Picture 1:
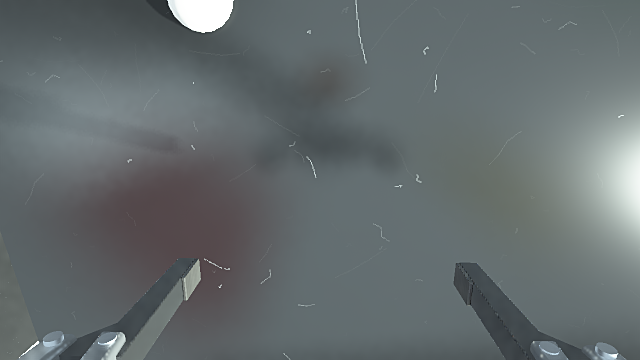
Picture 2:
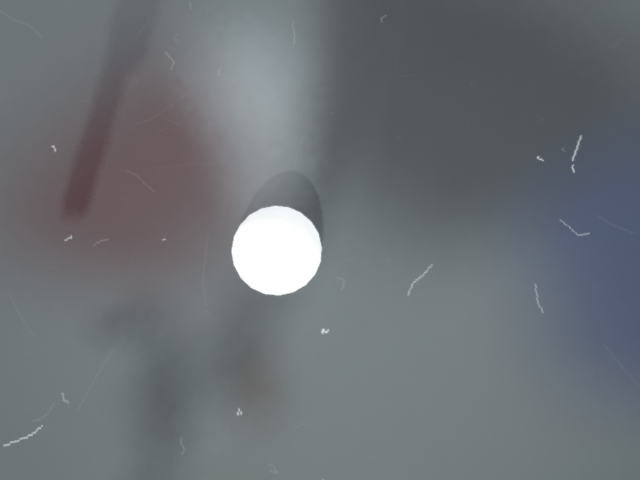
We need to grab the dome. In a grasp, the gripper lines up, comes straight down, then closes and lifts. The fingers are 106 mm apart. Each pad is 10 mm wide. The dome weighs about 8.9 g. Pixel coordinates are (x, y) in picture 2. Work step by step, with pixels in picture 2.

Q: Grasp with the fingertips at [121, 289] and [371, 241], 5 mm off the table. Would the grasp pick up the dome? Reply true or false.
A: Way in: clear.
The fingers overlap it by 15 mm from their tips.
Width at the pads: 36 mm
Once gripped, the pads press on it about 15° from head-on.
Weight: about 8.9 g
Center of mass: [275, 246], 5 mm horizontally from the middle of where it's gripped
The pads can hold that.
Answer: true
